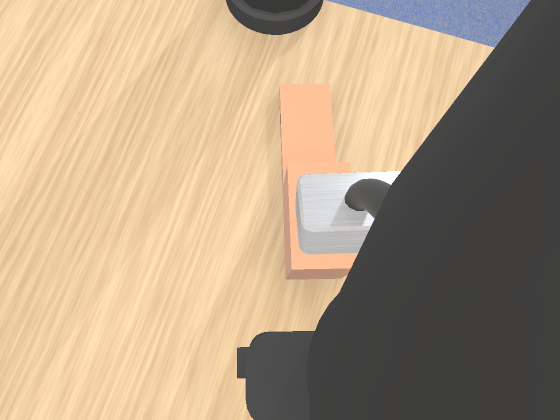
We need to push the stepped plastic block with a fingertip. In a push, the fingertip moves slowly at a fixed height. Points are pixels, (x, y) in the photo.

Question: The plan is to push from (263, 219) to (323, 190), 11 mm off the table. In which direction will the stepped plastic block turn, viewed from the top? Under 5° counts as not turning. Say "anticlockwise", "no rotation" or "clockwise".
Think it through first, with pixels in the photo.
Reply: In the photo, it goes mostly right.
The center of mass is at (314, 206). Projected to the push's height, it's at (311, 210).
The push's line passes above the center of mass.
Pushing right, above the center of mass, turns it clockwise.
Answer: clockwise
